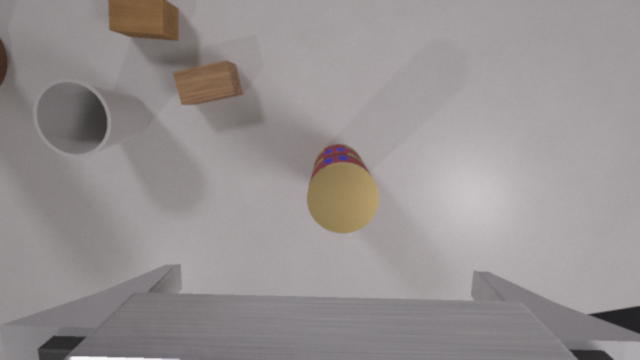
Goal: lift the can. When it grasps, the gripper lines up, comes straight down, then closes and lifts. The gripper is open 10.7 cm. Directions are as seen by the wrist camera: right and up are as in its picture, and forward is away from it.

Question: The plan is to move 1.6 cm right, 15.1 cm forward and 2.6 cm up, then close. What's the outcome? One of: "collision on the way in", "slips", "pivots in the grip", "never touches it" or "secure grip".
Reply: secure grip
